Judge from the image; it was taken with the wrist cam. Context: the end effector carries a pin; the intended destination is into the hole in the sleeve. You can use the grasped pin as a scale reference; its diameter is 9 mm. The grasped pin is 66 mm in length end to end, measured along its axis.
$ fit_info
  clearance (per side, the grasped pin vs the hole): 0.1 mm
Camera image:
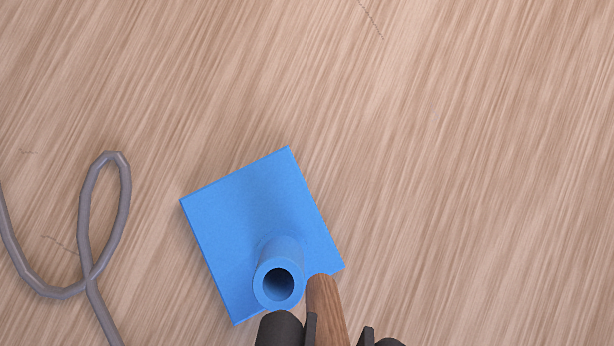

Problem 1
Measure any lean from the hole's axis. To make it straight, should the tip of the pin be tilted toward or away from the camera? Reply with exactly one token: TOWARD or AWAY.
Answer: AWAY
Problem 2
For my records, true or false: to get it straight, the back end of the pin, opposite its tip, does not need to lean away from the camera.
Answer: True
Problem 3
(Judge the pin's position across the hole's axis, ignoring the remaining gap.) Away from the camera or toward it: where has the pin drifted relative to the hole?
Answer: Toward it
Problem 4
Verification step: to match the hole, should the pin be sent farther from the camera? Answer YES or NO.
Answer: YES
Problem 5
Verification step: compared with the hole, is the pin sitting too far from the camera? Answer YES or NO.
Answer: NO
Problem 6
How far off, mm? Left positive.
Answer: -12.3 mm
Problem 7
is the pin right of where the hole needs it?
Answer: yes
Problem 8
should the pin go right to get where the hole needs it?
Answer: no
